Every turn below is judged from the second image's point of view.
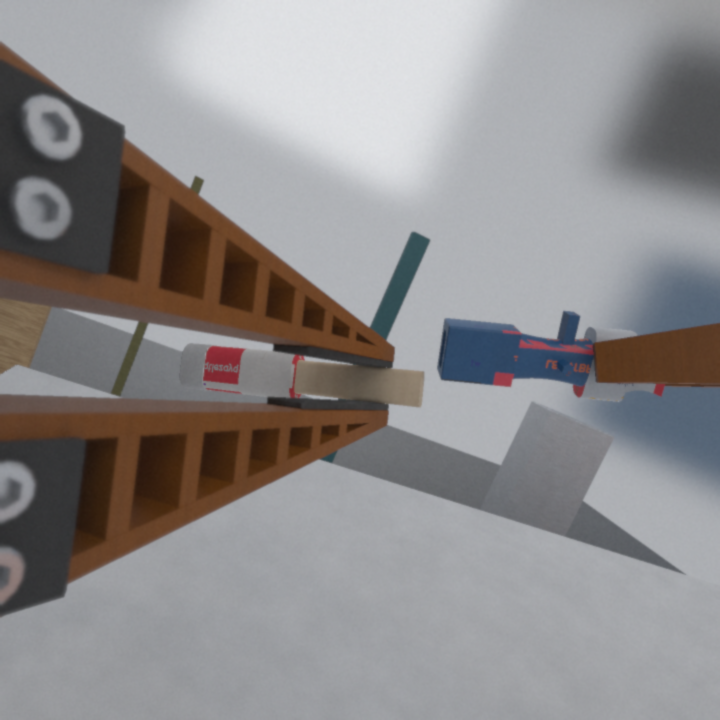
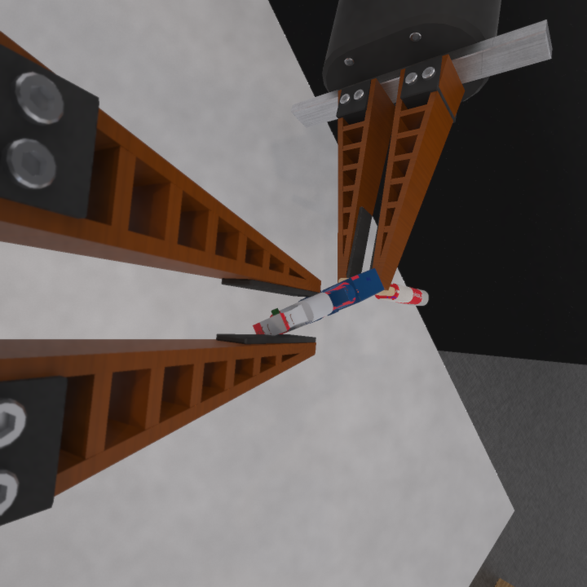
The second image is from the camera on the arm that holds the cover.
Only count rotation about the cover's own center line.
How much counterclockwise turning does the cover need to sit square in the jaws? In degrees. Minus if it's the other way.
-21
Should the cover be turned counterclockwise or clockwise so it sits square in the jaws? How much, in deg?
Clockwise, 21 deg
